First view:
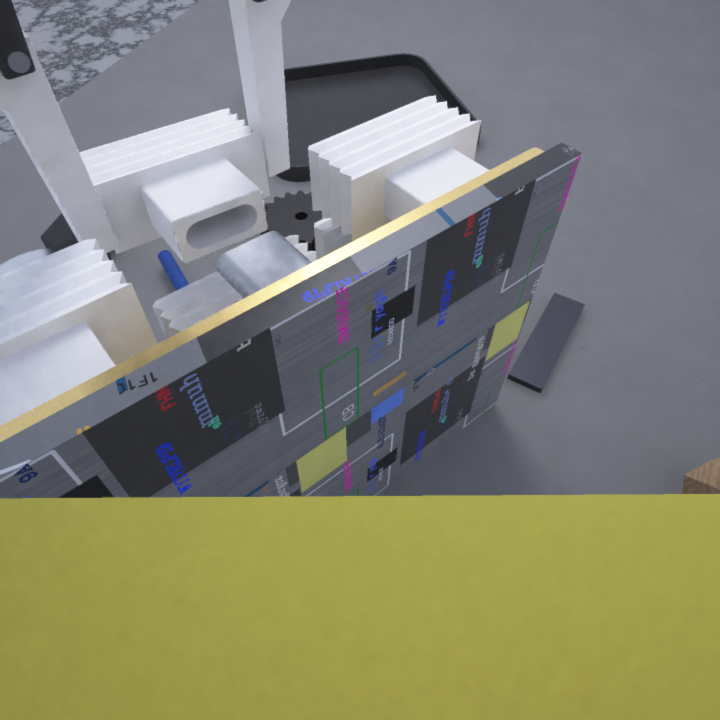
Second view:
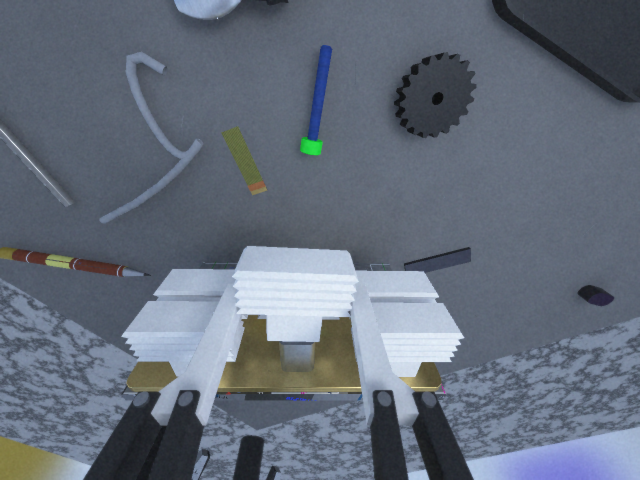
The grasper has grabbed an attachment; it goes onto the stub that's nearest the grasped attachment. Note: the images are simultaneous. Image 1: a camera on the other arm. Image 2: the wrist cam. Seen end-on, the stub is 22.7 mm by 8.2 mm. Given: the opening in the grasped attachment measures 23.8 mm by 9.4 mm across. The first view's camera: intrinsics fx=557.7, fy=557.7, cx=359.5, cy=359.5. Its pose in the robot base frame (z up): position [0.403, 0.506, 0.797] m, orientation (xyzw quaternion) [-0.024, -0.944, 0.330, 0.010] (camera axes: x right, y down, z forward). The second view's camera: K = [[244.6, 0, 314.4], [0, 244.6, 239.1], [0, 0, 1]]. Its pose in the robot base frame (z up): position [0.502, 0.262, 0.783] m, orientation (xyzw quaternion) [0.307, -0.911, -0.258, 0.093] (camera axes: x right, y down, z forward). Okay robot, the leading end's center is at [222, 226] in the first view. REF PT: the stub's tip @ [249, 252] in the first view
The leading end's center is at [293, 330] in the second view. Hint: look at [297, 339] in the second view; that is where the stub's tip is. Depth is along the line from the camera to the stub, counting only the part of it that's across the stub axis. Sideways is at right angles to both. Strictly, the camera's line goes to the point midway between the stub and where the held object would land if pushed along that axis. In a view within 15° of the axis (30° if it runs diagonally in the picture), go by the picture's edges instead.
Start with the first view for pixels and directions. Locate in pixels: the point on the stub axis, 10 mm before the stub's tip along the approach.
[232, 236]

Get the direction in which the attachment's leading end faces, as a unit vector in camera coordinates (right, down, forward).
[0.59, 0.59, -0.55]

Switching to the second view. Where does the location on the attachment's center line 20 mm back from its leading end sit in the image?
[295, 305]

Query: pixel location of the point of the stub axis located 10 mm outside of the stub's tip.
[296, 328]

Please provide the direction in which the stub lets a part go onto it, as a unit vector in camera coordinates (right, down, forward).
[-0.02, 0.85, 0.53]

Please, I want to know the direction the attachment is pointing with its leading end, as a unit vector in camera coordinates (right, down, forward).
[-0.08, 0.88, 0.47]

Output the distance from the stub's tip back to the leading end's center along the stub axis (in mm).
12.0

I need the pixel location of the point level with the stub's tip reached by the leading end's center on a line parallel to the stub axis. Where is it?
[294, 343]

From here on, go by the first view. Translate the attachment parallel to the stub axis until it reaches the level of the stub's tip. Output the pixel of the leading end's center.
[243, 246]

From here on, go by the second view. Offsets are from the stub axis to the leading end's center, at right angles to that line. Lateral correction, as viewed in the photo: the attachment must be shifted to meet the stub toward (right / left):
Right

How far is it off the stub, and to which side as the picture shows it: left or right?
1.8 mm to the left

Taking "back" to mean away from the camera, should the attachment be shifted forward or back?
back

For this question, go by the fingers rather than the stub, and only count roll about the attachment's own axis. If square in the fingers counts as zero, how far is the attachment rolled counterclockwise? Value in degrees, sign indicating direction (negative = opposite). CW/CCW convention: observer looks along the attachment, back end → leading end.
2.1

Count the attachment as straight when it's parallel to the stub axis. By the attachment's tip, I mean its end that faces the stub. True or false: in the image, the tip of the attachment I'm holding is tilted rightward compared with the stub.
False

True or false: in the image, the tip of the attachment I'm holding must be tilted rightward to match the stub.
True

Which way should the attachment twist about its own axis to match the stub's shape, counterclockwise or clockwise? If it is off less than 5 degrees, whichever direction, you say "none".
none

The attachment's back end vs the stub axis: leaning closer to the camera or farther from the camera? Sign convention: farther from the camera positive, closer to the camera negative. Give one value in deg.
3.3

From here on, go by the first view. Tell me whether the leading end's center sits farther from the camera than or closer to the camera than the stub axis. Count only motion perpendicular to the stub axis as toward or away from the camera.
Closer
